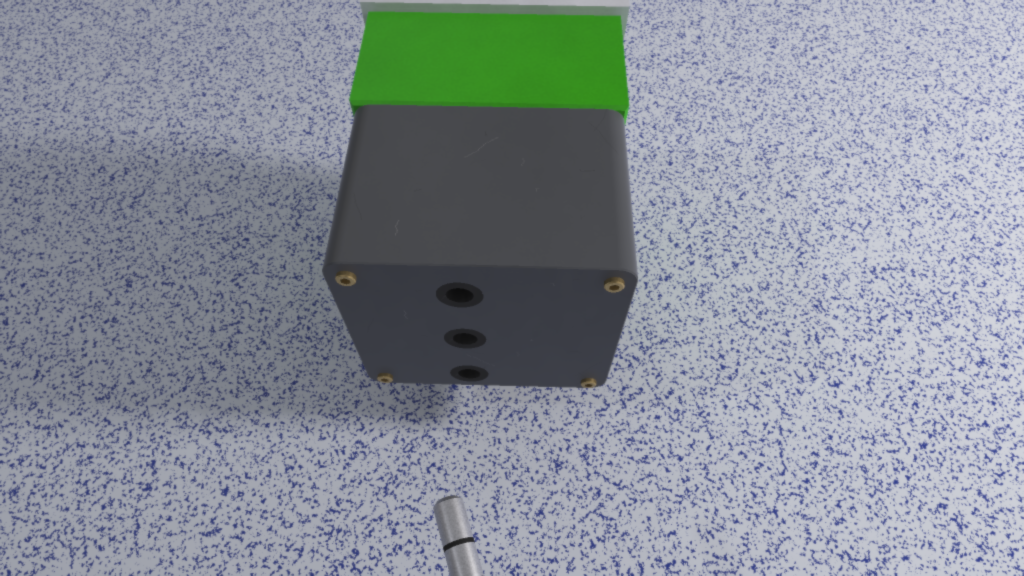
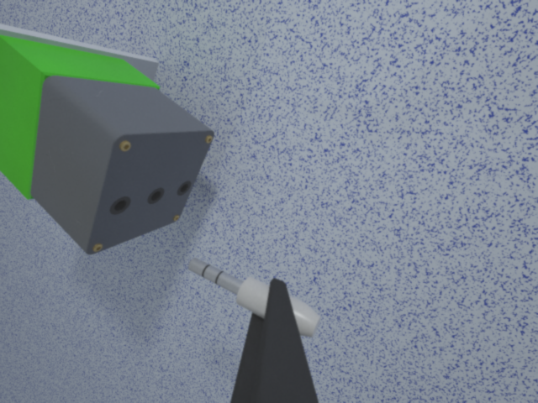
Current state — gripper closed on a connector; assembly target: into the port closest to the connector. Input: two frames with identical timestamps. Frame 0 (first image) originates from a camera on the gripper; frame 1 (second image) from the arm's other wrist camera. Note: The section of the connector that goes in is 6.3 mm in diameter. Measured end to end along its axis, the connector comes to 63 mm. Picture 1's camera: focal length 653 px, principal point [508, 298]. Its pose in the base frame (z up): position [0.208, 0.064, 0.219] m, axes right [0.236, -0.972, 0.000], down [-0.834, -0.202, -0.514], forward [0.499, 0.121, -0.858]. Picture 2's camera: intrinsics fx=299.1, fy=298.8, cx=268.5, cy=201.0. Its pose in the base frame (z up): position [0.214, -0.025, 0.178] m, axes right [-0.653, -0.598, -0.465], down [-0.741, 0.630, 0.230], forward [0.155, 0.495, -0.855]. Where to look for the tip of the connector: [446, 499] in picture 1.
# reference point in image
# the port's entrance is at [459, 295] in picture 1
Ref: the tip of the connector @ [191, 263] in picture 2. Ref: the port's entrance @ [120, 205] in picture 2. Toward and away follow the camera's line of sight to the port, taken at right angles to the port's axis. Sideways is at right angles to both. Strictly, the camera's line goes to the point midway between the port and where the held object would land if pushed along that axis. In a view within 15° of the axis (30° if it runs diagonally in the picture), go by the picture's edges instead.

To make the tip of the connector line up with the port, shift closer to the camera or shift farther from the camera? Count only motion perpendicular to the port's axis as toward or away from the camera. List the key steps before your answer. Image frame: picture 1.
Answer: Picture 1: leading end at [446, 499], port at [459, 295]
Picture 2: leading end at [191, 263], port at [120, 205]
Let g be the gap along the axis, d the offset away from picture 1's camera, and s the offset to the right in picture 1
s ≈ 0.6 mm
In picture 1 it looks 42.3 mm out along the axis: 0.86 g + 0.51 d = 42.3
In picture 2 it looks -2.9 mm across the axis (down is positive): -0.67 d - 0.74 s = -2.9
Solving: g = 47.0 mm, d = 3.7 mm
=> Closer
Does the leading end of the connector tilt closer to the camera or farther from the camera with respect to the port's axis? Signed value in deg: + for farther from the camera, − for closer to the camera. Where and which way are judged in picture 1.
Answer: 2
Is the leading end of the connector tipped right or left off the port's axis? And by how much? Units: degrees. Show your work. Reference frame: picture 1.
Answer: Leading end at [446, 499]
10 mm back along its center line: [459, 548]
If it were straight, that would be at [443, 550]
The difference has a component of 16.5 px right
At about 5.03 px/mm, that's 16.5 / 5.03 = 3.3 mm
Its back end leans asin(3.3 / 10) = 19° that way, so its leading end points left
=> 19 deg left
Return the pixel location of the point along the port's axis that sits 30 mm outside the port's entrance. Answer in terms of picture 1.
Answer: [450, 414]
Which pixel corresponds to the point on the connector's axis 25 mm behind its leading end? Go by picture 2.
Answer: [235, 285]
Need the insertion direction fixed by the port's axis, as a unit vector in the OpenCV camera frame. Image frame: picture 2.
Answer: [-0.76, -0.59, 0.25]
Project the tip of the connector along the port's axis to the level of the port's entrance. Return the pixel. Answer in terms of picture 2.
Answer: [127, 203]
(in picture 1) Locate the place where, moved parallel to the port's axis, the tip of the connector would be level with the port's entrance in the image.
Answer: [461, 303]
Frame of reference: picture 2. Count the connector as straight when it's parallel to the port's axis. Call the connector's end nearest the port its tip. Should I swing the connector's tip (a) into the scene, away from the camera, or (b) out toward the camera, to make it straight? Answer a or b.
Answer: b
